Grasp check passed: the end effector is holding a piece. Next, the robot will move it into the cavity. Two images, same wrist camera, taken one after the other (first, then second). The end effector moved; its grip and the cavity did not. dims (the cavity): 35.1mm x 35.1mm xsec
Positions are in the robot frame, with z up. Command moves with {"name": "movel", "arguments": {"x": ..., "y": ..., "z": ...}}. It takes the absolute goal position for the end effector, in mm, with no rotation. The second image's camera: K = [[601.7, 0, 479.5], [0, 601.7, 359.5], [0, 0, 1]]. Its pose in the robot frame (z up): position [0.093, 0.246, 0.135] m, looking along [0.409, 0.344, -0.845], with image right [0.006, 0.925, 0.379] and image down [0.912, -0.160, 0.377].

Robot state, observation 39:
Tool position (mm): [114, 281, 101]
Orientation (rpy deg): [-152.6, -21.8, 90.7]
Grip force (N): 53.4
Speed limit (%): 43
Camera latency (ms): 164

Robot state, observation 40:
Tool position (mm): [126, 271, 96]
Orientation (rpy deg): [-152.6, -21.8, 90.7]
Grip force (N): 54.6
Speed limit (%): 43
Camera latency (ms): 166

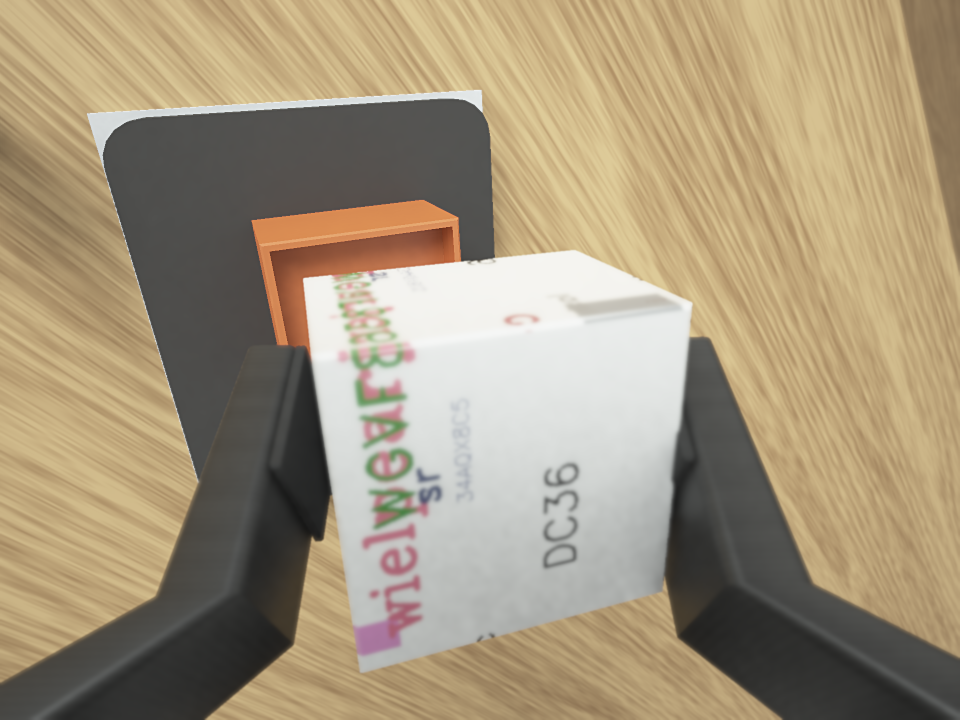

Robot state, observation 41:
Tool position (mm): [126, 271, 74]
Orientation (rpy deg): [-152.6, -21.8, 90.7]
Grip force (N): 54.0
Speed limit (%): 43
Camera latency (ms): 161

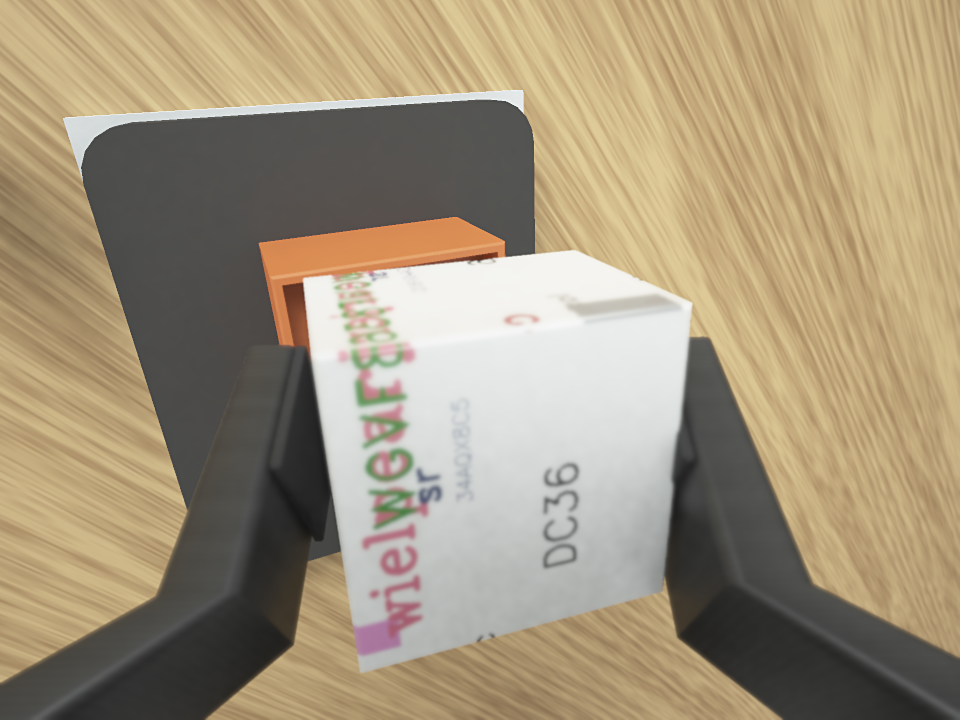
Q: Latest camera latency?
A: 161 ms
